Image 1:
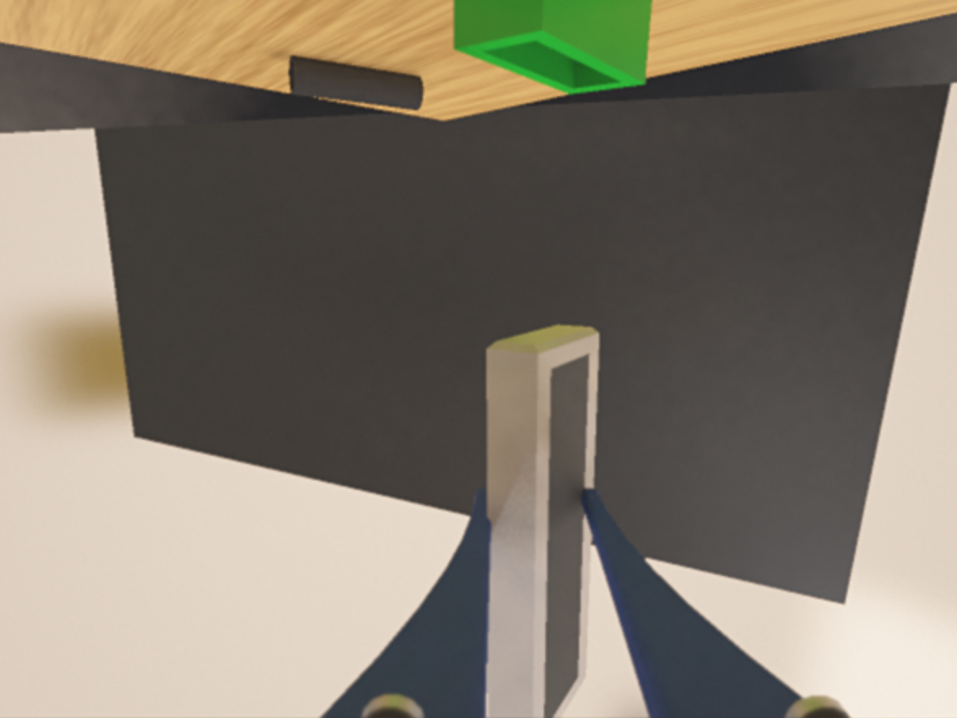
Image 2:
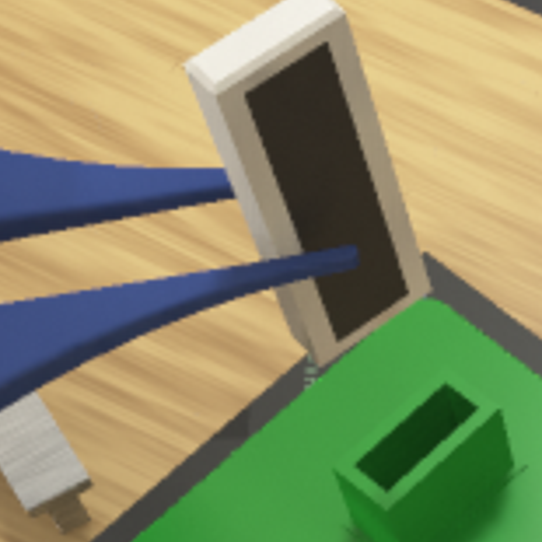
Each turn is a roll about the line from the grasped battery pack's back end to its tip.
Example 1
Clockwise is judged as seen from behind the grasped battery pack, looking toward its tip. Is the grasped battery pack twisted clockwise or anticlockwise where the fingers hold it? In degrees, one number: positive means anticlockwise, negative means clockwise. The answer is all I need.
30
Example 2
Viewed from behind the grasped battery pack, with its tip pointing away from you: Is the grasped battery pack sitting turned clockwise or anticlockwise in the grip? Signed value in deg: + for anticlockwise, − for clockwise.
30
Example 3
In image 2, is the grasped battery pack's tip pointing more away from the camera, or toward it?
Away
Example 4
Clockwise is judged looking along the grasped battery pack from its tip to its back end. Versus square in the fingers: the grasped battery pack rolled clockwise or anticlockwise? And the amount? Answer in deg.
Clockwise, 30 degrees
